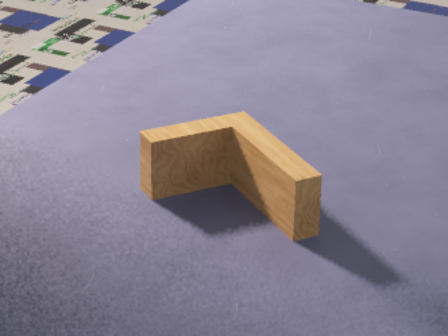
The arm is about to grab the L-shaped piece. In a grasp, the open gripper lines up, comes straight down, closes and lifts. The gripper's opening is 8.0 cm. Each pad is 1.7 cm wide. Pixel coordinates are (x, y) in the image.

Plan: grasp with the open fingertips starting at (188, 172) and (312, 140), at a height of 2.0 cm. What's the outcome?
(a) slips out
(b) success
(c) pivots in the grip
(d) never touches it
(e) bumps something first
b
